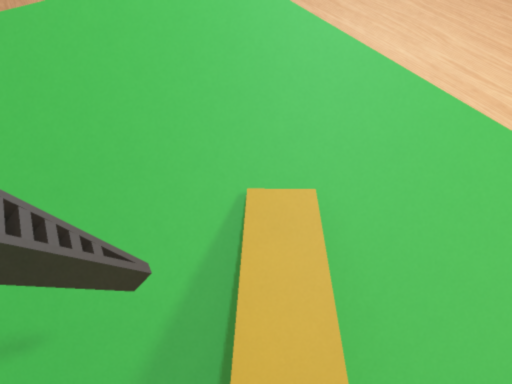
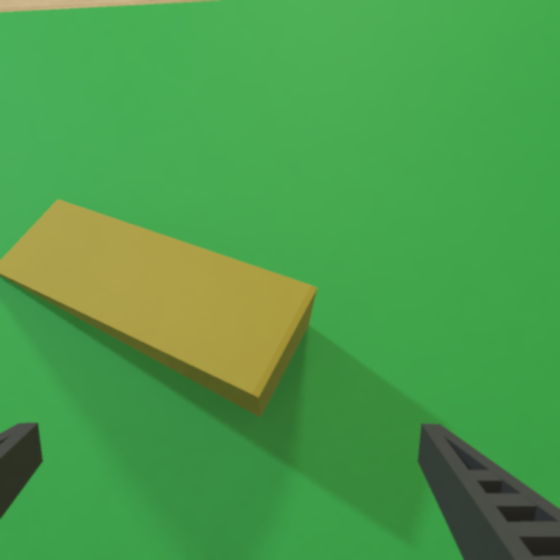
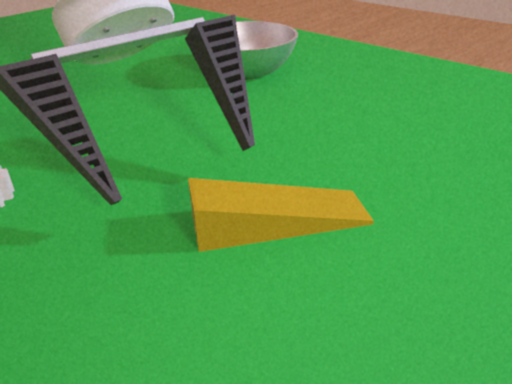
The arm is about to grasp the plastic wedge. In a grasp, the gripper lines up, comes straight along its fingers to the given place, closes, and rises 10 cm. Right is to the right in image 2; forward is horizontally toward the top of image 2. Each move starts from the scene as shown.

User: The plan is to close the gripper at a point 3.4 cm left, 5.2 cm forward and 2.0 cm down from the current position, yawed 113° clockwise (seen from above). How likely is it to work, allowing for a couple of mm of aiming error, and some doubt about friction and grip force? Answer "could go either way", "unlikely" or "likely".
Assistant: likely

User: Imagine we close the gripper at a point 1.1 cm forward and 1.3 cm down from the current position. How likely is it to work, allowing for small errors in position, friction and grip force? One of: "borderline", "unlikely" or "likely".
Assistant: unlikely

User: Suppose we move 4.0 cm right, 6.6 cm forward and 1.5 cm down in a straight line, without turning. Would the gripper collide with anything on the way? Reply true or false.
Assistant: true

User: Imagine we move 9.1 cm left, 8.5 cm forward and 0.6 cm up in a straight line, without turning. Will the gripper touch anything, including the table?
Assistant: Yes

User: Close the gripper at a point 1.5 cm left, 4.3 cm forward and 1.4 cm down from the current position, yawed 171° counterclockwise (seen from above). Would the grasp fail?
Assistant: Yes.

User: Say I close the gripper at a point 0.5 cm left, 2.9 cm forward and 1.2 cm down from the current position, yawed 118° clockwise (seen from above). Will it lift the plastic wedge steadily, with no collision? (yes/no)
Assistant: yes

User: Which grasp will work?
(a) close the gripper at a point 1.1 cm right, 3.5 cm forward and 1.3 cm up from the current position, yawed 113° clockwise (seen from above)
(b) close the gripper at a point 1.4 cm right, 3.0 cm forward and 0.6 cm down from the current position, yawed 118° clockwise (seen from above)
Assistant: (b)

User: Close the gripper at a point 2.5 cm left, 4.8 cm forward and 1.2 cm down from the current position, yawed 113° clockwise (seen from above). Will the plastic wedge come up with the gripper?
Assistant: Yes.

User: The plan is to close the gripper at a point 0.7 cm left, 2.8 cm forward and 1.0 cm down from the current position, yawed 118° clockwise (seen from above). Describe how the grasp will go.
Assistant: It's held firmly, and lifts cleanly.

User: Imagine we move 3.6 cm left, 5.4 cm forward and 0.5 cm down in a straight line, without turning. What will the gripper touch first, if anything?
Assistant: The plastic wedge

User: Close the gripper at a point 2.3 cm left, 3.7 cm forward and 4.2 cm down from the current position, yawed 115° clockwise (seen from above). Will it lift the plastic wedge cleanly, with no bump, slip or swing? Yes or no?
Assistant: No

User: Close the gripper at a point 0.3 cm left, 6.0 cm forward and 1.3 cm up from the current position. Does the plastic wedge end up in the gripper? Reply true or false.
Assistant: false
